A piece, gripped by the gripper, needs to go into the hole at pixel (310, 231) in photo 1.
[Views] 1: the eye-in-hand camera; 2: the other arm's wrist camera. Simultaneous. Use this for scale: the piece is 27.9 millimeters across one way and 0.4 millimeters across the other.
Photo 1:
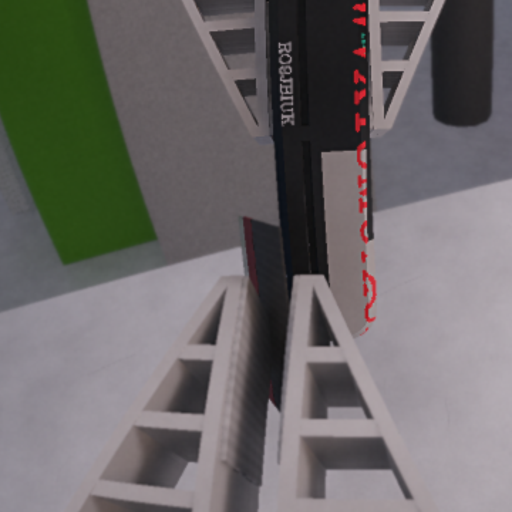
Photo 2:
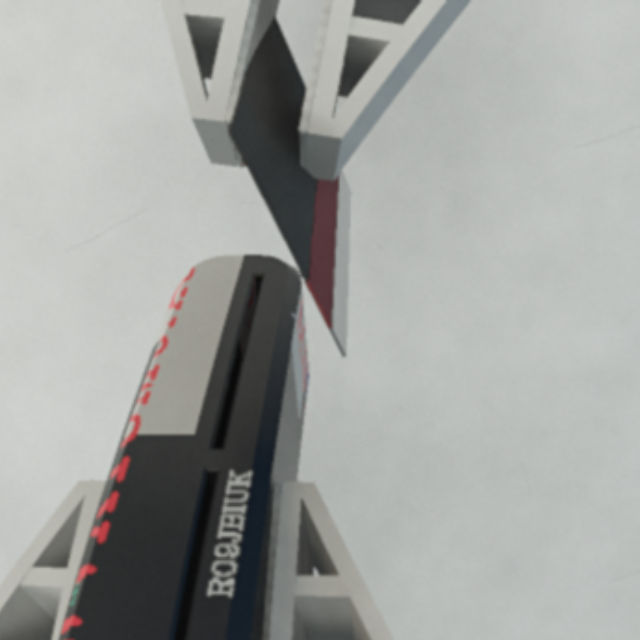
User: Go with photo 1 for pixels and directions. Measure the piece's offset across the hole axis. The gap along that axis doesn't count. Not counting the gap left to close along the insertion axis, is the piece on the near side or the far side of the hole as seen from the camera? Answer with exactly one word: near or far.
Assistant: far
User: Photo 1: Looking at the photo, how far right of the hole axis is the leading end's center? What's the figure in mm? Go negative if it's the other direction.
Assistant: -8
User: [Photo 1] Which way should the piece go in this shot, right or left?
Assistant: It should go right.
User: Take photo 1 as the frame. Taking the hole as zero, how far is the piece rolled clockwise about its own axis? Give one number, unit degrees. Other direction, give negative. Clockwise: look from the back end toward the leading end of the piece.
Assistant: 0
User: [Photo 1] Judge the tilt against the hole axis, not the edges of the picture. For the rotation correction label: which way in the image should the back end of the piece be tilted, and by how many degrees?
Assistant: Left, 15°
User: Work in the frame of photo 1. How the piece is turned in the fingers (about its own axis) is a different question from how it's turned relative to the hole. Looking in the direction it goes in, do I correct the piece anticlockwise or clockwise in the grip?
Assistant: clockwise
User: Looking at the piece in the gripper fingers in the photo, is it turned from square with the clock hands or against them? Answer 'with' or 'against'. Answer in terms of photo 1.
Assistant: against
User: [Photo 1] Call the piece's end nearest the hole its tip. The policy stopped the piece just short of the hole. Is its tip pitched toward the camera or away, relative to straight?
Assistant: Its tip is pitched away from the camera.
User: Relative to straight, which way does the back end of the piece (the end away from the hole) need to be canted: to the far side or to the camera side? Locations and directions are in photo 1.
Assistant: Far side
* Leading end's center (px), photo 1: (249, 303)
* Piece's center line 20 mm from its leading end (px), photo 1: (280, 333)
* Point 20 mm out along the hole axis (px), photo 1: (312, 271)
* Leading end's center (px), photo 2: (347, 263)
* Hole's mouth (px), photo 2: (240, 348)
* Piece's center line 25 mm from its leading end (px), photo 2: (256, 65)
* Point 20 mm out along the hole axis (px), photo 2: (215, 169)
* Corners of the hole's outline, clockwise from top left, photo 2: (254, 275), (262, 274), (222, 445), (212, 445)
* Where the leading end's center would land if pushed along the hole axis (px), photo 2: (348, 293)
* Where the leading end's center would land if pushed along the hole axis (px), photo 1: (251, 294)
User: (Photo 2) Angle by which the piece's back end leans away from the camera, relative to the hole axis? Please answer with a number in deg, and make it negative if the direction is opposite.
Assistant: -6
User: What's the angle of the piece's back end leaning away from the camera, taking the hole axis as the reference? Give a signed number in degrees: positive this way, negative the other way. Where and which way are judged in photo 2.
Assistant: -6
